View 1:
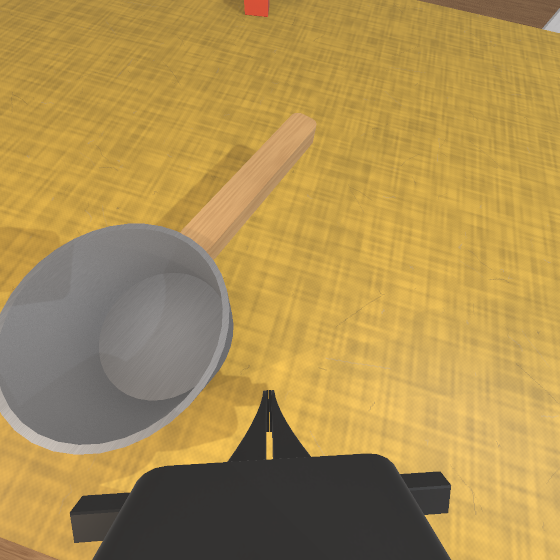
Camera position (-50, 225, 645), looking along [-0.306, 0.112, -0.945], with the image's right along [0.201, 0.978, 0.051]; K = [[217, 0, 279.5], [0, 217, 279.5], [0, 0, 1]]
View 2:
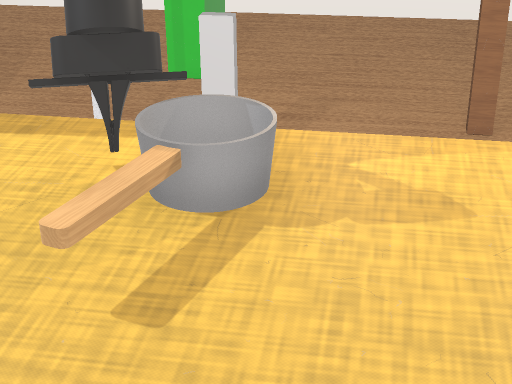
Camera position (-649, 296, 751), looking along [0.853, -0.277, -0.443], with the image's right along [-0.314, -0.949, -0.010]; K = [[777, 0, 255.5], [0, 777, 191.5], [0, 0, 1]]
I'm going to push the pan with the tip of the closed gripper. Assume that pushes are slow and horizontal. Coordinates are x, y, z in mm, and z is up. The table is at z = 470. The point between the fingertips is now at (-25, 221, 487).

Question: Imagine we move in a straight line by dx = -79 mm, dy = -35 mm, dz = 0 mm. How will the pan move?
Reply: It slides, and turns counterclockwise by about 20° (seen from above).
